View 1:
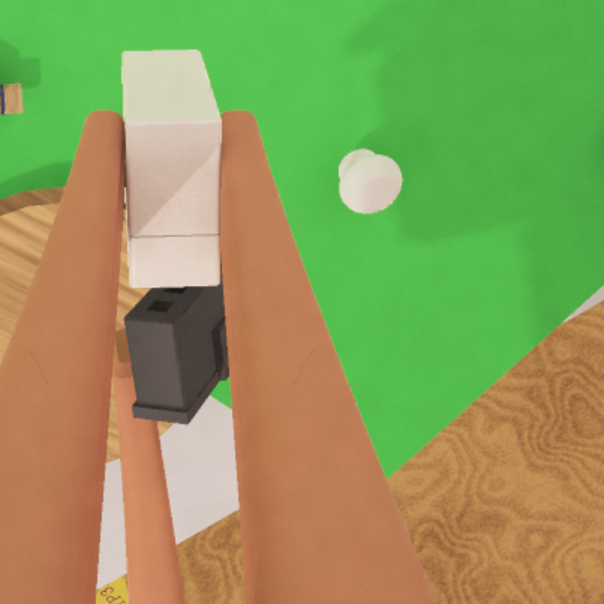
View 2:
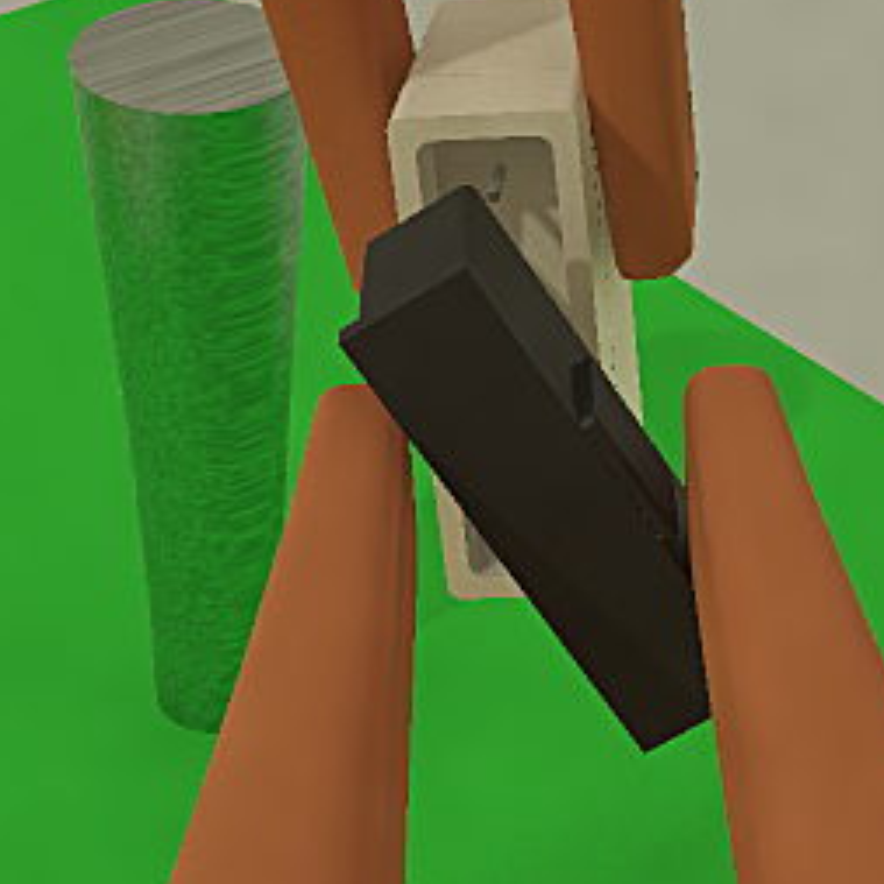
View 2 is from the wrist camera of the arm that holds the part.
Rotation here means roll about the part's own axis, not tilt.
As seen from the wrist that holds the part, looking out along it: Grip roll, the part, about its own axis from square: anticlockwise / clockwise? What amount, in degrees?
30.0° anticlockwise
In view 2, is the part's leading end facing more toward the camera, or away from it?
Away
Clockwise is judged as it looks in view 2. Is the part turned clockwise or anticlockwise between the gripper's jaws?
Anticlockwise
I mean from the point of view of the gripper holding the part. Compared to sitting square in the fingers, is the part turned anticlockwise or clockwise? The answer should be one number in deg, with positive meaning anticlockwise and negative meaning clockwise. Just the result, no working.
+30.0
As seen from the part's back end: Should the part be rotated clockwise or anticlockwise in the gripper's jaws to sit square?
Clockwise
